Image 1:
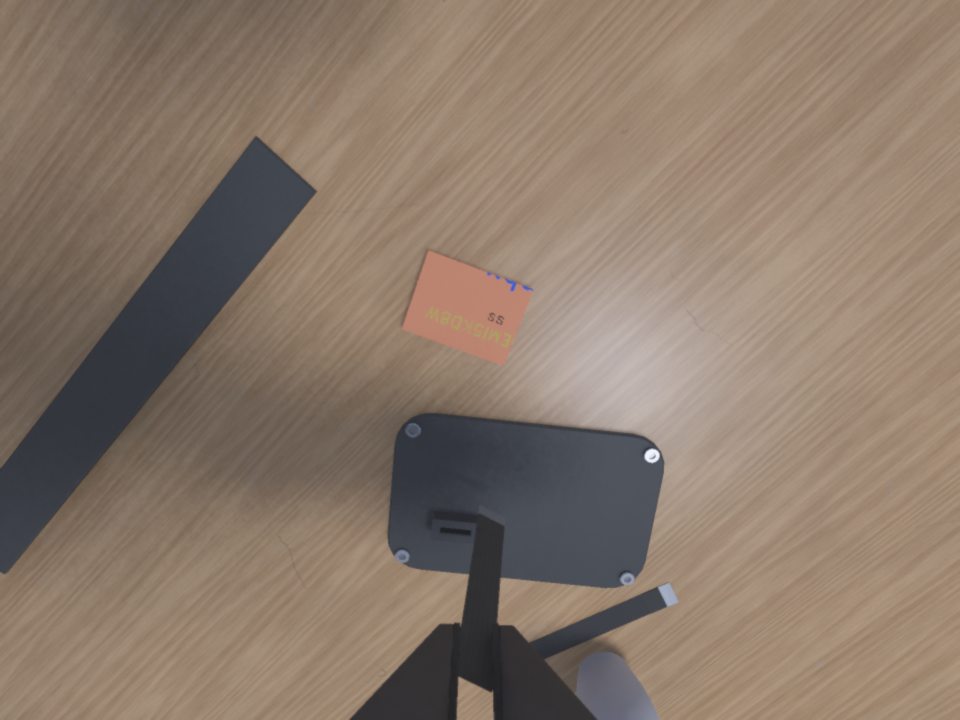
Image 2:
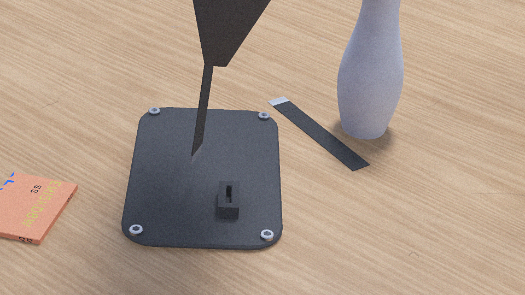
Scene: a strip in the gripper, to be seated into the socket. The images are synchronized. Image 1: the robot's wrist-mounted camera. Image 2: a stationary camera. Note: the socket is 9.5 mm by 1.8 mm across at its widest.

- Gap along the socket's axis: 7 mm

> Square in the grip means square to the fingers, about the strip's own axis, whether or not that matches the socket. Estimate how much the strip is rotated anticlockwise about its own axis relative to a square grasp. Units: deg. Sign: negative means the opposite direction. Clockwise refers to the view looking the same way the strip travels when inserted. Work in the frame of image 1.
-27

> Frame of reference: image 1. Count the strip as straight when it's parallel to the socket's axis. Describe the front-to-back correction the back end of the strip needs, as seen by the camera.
Leaning toward the camera
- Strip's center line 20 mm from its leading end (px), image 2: (202, 112)
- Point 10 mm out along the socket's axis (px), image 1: (453, 550)
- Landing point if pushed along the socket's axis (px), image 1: (491, 499)
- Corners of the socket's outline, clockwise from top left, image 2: (226, 185), (231, 185), (231, 202), (226, 202)
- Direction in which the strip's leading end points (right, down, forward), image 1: [0.10, -0.31, 0.95]
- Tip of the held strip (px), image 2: (195, 158)

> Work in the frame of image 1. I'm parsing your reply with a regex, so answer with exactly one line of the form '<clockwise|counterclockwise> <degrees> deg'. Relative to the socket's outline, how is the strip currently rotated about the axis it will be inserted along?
clockwise 22 deg
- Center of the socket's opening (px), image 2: (228, 193)
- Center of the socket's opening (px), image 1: (455, 531)

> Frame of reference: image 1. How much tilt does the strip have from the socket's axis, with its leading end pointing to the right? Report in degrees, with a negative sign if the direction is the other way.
5

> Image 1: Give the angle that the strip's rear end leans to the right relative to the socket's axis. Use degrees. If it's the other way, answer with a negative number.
-5

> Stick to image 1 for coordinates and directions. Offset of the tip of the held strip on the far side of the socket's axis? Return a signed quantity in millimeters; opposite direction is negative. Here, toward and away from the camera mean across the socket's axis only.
-11

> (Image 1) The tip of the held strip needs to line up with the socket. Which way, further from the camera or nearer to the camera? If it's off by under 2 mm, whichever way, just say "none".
Further
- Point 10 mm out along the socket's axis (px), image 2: (230, 170)
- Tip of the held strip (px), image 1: (492, 512)

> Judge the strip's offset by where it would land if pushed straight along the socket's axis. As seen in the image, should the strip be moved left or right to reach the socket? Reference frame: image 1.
Left

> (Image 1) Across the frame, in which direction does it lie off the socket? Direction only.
right
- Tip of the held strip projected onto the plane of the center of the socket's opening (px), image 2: (195, 175)
